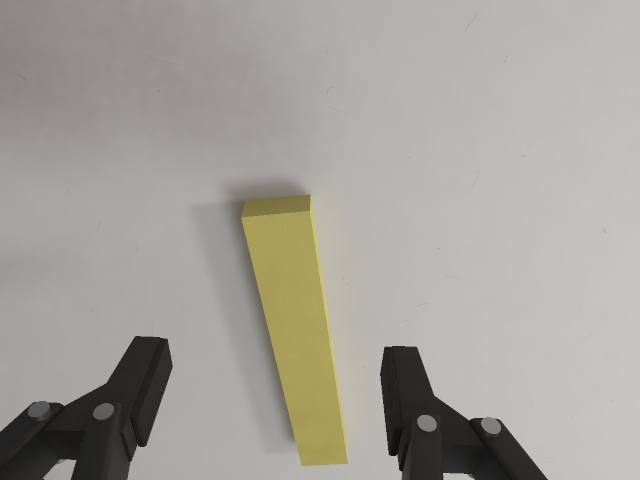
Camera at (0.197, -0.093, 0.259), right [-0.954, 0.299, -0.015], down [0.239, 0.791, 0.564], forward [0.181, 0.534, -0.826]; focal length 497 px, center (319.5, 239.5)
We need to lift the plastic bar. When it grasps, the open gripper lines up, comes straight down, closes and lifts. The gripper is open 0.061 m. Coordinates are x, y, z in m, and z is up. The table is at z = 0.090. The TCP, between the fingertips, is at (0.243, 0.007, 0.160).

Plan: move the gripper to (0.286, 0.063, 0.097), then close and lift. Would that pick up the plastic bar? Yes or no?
No

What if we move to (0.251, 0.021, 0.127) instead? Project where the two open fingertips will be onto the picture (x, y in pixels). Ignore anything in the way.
(193, 315) and (362, 321)

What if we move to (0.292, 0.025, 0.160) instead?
(61, 419) and (248, 426)

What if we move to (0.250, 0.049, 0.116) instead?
(230, 344) and (379, 350)

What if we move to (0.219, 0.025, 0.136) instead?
(278, 323) and (457, 329)

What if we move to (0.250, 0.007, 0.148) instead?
(160, 329) and (357, 336)

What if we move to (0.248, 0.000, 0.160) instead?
(145, 338) and (360, 346)

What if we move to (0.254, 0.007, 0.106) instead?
(182, 252) and (342, 258)
